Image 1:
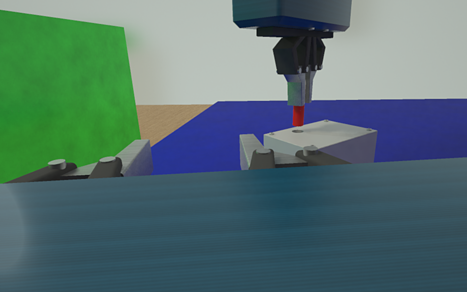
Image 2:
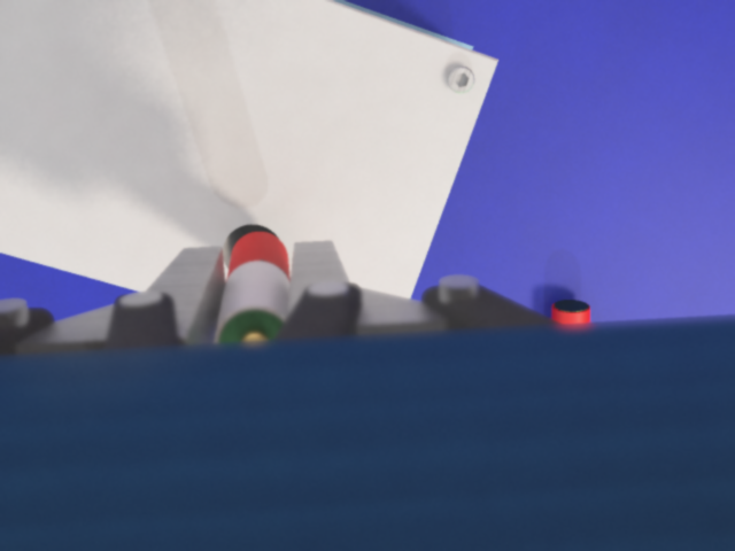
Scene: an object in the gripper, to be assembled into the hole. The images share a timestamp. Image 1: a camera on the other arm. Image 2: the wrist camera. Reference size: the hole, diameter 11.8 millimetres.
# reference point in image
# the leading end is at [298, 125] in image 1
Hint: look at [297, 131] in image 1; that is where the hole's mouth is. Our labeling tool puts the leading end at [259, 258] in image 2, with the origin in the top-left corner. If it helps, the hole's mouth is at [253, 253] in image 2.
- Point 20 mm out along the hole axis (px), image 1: [298, 111]
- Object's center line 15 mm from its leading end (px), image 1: [298, 110]
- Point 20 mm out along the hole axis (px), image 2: [244, 287]
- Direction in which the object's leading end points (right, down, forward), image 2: [-0.12, -0.27, 0.95]
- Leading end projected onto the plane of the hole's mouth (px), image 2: [262, 248]
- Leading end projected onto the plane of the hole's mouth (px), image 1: [297, 131]

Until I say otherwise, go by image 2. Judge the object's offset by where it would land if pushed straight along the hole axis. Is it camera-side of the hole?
Yes.

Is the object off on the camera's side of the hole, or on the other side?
the camera's side

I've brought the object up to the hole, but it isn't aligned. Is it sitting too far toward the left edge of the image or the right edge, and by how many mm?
The right edge, 1.4 mm

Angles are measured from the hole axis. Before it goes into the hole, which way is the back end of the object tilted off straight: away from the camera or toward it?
The back end is tilted 3° toward the camera.

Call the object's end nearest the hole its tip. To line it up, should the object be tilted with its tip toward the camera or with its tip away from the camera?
Tilt it 3° with its tip toward the camera.
